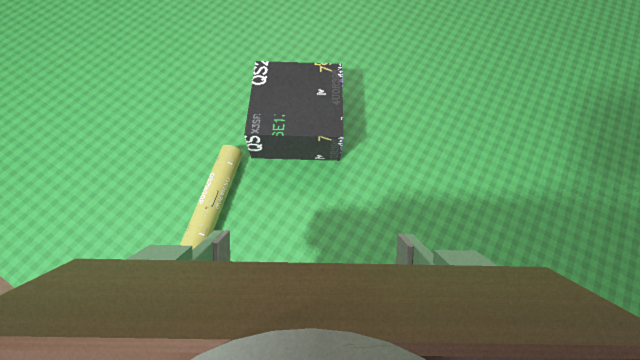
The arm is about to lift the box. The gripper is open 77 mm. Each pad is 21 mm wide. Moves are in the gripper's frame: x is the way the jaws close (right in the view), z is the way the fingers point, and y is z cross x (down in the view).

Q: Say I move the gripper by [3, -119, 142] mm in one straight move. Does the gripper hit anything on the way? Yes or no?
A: Yes
